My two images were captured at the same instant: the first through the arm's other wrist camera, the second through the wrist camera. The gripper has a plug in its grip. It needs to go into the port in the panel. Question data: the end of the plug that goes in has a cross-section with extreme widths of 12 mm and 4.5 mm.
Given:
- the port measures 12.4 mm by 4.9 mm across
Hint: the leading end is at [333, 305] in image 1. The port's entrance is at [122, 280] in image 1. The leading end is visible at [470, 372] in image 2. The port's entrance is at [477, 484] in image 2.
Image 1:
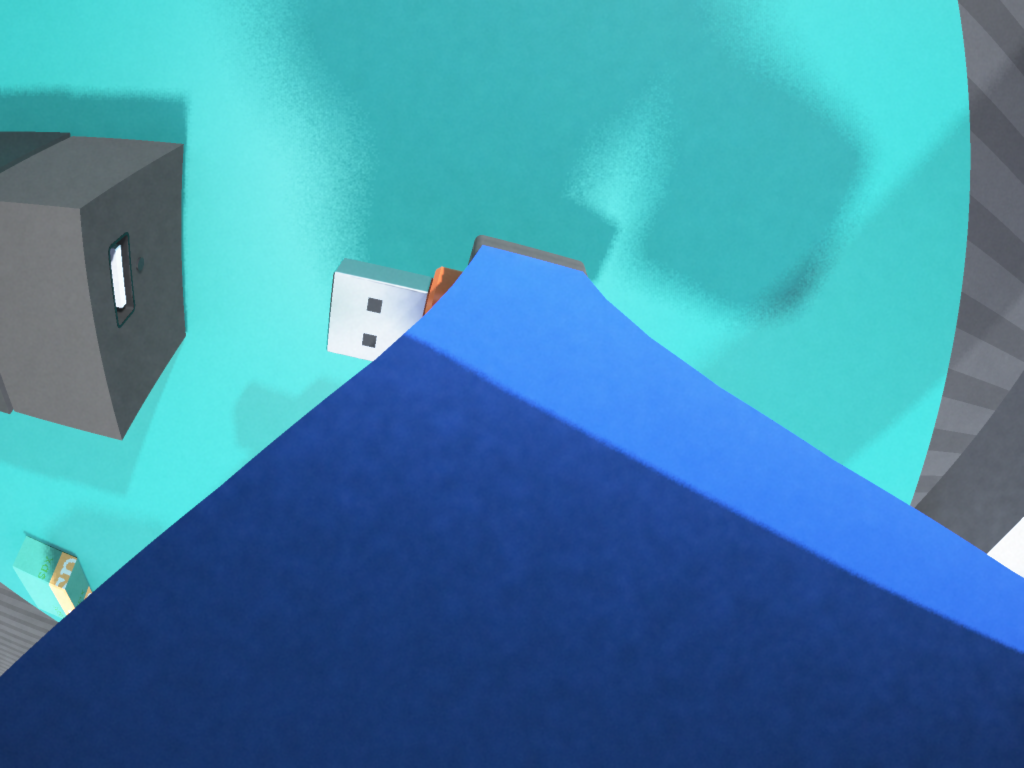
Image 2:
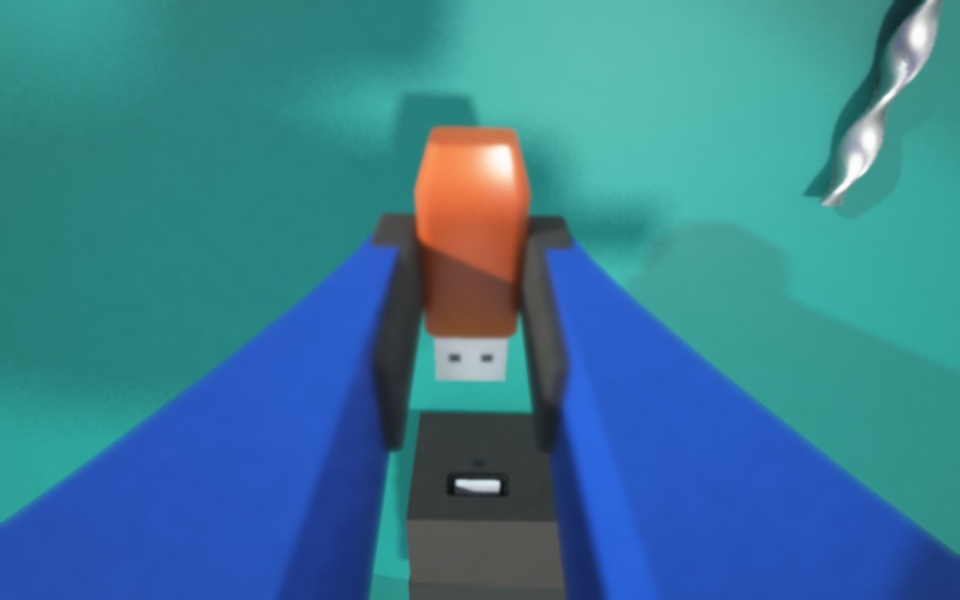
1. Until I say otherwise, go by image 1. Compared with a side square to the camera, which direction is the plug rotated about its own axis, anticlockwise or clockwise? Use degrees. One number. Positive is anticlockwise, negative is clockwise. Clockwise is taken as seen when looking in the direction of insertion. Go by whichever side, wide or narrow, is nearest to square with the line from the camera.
+32.3
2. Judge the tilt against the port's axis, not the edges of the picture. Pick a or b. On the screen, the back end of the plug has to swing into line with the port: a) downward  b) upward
b
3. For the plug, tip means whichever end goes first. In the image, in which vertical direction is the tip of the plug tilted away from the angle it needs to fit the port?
Up
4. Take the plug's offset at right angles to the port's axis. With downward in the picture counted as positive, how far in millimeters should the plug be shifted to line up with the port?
+1.6 mm
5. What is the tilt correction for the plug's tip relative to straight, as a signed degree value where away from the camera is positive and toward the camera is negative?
-5.1°
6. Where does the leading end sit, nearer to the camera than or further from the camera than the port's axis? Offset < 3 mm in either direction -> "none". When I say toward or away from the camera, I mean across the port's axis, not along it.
none
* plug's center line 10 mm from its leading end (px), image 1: [407, 321]
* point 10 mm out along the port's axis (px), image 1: [180, 290]
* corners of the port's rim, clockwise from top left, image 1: [109, 248], [127, 233], [134, 308], [119, 326]
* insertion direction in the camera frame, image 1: [-0.95, -0.17, -0.26]
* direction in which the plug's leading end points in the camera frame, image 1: [-0.96, -0.22, -0.17]
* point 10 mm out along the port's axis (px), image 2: [479, 453]
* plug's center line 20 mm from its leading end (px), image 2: [471, 279]
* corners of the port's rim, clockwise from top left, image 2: [449, 474], [505, 475], [506, 495], [448, 494]
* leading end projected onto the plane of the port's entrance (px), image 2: [466, 487]
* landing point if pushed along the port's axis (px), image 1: [117, 268]
